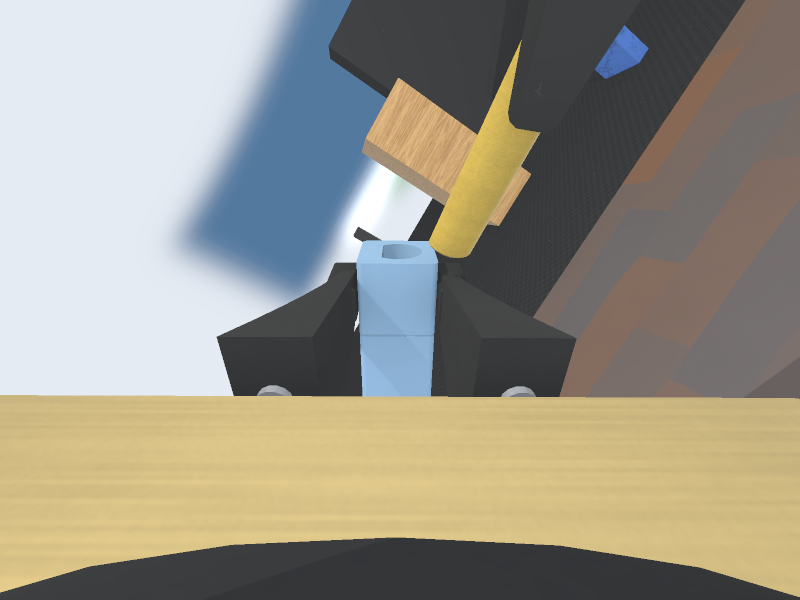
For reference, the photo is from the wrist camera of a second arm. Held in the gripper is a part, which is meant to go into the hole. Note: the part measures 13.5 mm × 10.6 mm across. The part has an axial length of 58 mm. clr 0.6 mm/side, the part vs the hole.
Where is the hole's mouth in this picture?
[397, 251]

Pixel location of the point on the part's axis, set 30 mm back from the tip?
[502, 134]

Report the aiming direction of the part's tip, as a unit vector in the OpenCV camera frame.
[-0.30, 0.68, 0.67]

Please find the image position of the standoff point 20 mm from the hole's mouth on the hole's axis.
[397, 180]

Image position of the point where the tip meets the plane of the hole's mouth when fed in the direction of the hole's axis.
[445, 259]

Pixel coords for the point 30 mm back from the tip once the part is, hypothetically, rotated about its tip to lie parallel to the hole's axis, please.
[454, 120]

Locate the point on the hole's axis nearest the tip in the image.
[397, 235]

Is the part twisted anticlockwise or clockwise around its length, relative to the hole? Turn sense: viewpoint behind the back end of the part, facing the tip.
Clockwise

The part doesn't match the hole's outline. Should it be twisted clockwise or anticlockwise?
anticlockwise

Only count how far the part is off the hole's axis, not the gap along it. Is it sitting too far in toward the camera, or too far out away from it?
Too far in toward the camera

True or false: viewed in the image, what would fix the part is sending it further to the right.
False

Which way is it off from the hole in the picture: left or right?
Right

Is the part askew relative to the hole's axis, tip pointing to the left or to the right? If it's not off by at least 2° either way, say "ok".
Left

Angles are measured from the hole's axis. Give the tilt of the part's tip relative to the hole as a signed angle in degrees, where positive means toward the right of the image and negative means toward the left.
-18°

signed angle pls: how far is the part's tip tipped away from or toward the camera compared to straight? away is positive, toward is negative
+19°
